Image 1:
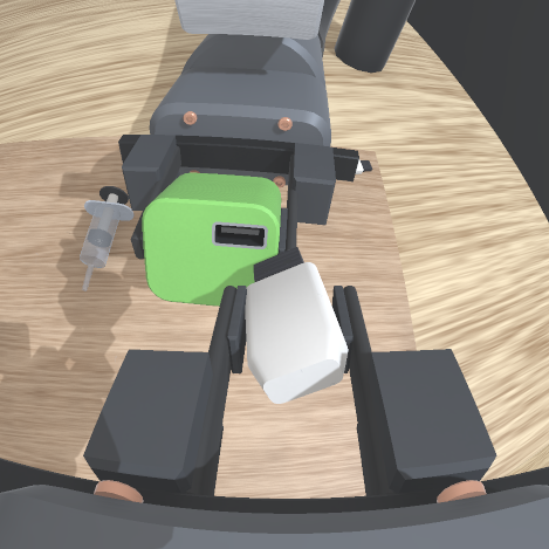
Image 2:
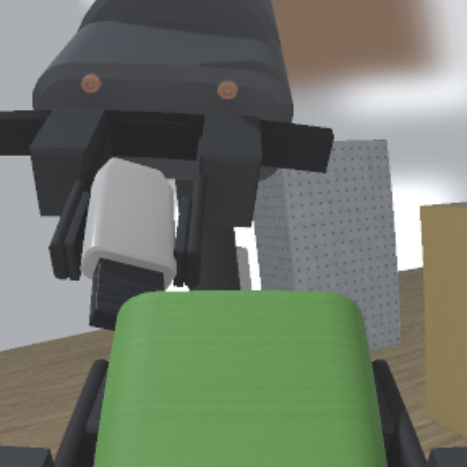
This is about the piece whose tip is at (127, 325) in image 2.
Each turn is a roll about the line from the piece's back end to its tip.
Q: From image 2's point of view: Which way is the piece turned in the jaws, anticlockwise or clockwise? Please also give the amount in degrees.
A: 21 degrees clockwise
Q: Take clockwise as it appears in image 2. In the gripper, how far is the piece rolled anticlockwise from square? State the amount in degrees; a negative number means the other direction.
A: -21
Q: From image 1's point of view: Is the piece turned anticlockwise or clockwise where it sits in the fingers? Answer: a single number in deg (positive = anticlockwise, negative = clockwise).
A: 21
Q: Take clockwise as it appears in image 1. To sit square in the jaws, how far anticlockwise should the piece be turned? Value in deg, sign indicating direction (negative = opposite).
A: -21
